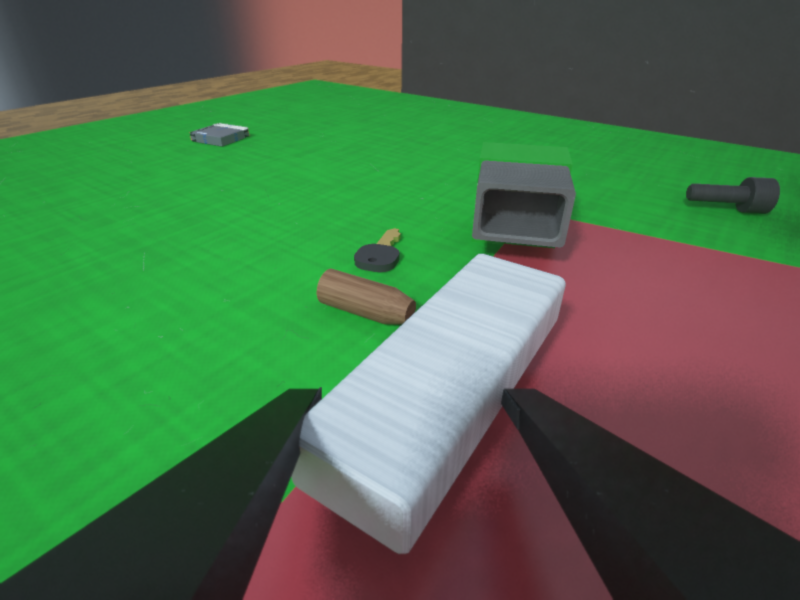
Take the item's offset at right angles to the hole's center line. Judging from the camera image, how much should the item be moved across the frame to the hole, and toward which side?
2 mm toward the right

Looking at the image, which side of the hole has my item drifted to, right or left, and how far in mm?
Left, 2 mm

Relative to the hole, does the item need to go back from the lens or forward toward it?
Forward toward the lens, 6 mm.

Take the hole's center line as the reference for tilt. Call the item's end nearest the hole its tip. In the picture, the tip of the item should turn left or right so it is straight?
left

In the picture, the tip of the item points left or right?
right

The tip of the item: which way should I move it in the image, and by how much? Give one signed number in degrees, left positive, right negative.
21°
